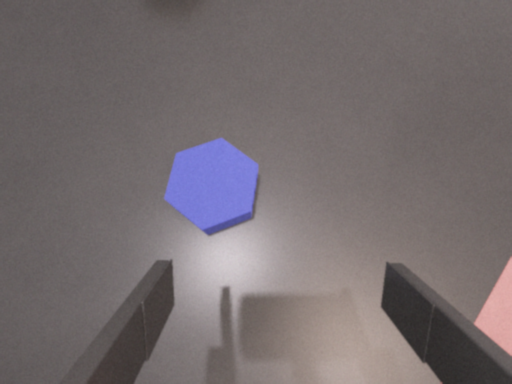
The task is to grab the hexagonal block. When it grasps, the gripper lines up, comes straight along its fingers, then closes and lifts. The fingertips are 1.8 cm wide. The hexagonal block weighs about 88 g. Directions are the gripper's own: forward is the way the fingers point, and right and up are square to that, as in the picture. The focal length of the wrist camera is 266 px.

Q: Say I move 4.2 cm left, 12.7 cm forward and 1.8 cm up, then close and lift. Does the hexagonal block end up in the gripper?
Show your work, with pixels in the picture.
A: Open fingertips: (166, 178) and (260, 179)
Their height above the table: 2.0 cm
Way in: clear.
The fingers overlap it by 1.1 cm from their tips.
Width at the pads: 7.1 cm
Once gripped, the pads press on it about 10° from head-on.
Weight: about 88 g
Center of mass: (214, 186)
The pads can hold that.
Answer: Yes

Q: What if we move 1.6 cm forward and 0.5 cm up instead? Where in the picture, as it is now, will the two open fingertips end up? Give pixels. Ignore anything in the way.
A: (184, 250) and (366, 253)

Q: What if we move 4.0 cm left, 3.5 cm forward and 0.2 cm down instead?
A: (113, 247) and (270, 249)

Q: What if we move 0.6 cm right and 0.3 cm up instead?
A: (190, 274) and (401, 277)
